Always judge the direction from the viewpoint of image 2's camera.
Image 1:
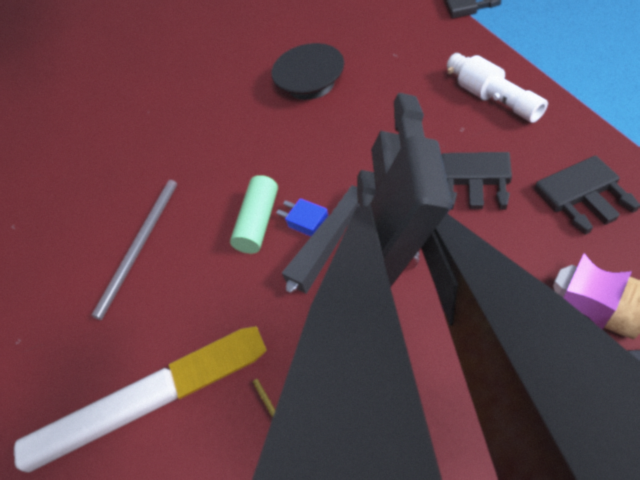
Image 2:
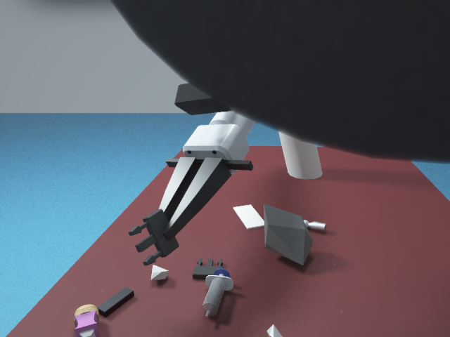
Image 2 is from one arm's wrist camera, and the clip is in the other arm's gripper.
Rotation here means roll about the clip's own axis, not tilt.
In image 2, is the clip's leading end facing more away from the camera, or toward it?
toward
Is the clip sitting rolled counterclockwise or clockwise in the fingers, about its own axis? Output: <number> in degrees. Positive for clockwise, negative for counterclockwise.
-17
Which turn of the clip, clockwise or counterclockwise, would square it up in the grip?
clockwise
